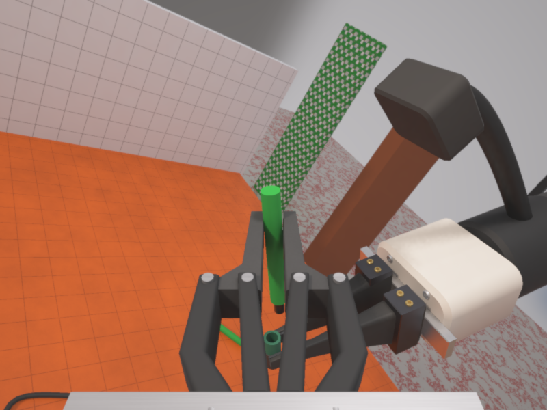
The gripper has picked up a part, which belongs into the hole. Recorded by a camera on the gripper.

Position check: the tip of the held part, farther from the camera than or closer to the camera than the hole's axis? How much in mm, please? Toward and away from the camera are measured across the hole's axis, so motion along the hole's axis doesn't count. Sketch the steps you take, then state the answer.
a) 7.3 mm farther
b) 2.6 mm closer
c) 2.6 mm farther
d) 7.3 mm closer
Leading end at [279, 310], hole at [272, 337]
Gap along the axis ≈ 13.8 mm
Pushed straight in, it lands at [279, 326]
Its miss has a component of 10.8 px farther from the camera
Scale that way ≈ 1.48 px/mm
Offset = 10.8 / 1.48 = 7.3 mm
=> a
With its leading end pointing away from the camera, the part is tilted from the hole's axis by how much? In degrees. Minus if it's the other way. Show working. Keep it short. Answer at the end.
If it were straight, the part would be seen about 40° from end-on
It's seen about 43° from end-on
Its rear end leans 43 - 40 = 3° farther from the camera, so its leading end points closer to the camera
=> -3
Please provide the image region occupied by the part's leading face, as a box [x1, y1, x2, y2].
[274, 306, 284, 314]
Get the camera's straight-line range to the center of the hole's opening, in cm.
22.6 cm
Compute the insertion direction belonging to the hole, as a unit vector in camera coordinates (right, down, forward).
[0.02, 0.83, 0.56]
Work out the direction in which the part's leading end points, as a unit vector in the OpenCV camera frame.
[0.06, 0.85, 0.52]
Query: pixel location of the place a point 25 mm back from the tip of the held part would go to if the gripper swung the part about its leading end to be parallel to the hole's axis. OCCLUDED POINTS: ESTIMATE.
[279, 278]
